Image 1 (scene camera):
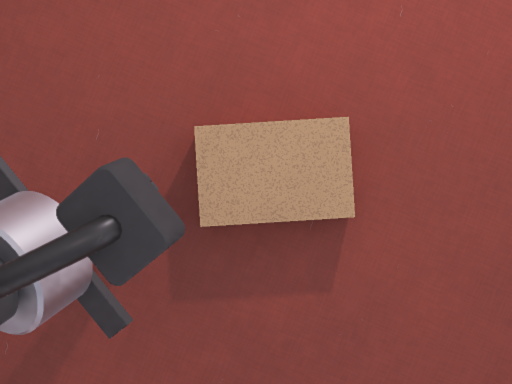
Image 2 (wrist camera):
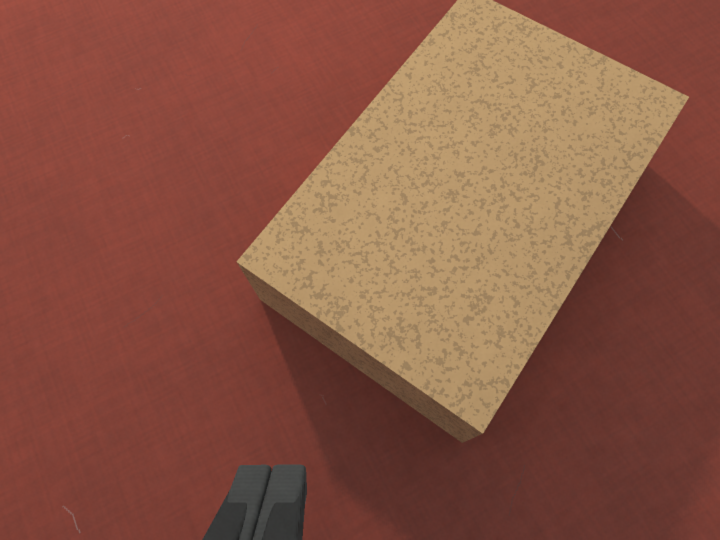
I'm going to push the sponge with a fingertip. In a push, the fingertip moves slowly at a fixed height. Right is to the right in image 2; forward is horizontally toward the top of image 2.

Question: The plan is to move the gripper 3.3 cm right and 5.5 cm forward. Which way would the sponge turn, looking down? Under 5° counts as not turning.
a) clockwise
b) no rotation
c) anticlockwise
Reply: b
